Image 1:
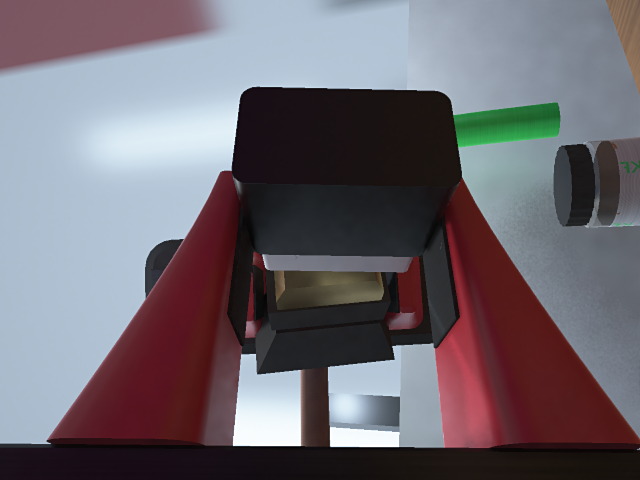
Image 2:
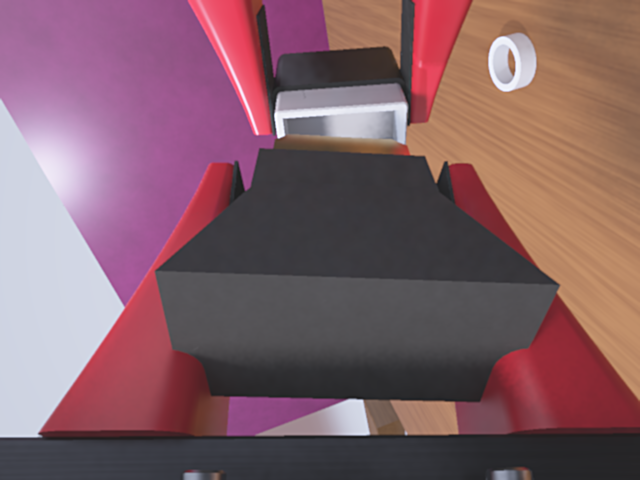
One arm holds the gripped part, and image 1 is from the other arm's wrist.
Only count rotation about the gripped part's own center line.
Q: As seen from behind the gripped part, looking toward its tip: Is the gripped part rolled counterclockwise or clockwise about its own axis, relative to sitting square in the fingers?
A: Clockwise
